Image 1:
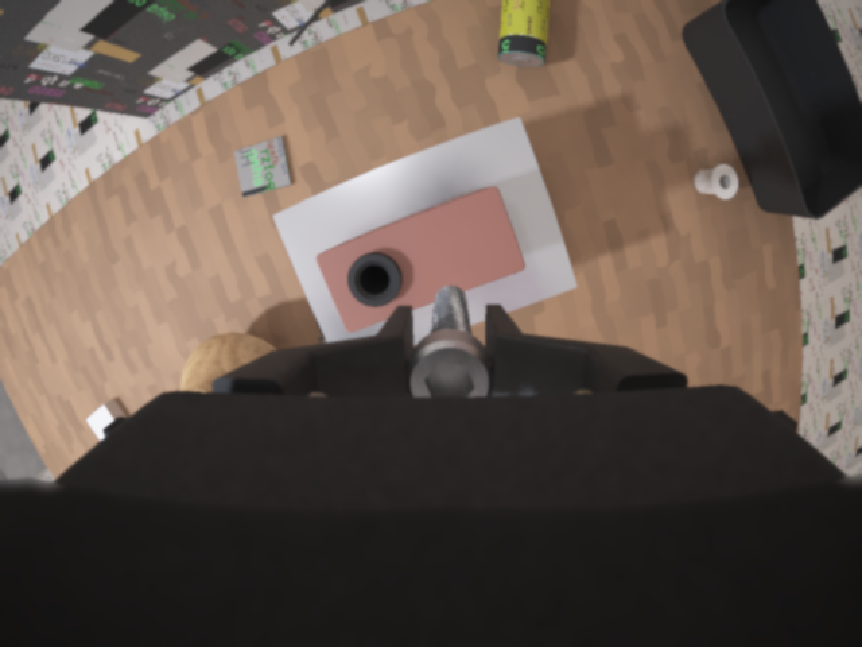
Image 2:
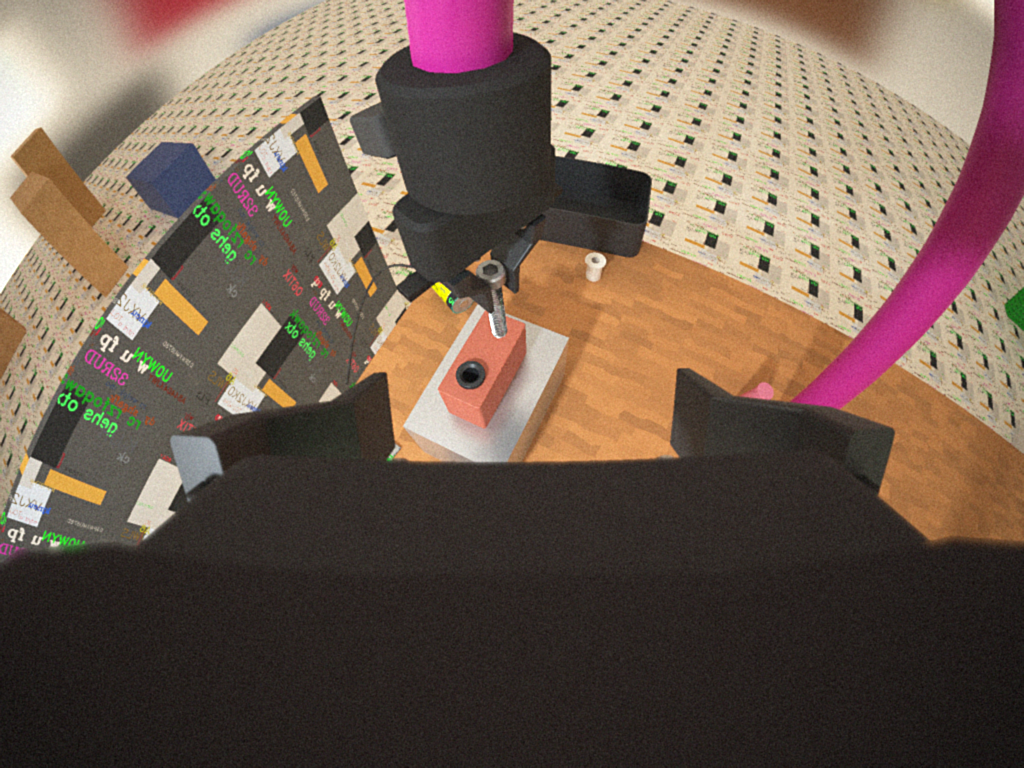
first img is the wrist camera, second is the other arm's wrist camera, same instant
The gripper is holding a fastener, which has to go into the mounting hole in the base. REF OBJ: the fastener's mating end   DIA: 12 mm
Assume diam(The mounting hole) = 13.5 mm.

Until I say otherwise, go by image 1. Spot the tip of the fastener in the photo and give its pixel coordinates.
(450, 300)
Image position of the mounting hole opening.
(373, 280)
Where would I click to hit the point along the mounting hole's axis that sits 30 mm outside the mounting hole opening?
(360, 296)
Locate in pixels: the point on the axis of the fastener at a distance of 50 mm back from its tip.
(450, 346)
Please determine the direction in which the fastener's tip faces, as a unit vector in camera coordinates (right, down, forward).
[0.05, -0.28, 0.96]
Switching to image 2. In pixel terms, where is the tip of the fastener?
(499, 331)
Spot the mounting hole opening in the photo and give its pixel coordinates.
(470, 373)
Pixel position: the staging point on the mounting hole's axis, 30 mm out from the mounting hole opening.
(464, 355)
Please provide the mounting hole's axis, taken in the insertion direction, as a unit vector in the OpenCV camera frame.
[0.05, 0.42, 0.91]
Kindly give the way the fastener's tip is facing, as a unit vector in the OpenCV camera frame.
[0.06, 0.42, 0.91]
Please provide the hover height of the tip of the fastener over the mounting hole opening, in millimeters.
28 mm
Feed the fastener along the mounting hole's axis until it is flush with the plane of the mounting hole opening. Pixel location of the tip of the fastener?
(502, 349)
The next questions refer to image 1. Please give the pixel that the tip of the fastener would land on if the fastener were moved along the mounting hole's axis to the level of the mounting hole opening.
(450, 285)
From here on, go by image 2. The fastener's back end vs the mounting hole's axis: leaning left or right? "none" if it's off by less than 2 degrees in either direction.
none
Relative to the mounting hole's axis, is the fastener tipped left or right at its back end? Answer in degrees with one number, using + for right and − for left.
-1
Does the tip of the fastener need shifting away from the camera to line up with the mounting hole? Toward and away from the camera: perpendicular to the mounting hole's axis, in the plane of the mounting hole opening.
no
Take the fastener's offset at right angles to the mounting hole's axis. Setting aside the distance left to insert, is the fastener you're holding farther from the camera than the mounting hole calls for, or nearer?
Farther
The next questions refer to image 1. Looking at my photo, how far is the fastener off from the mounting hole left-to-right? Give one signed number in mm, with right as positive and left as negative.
+33 mm
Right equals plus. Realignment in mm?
-33 mm
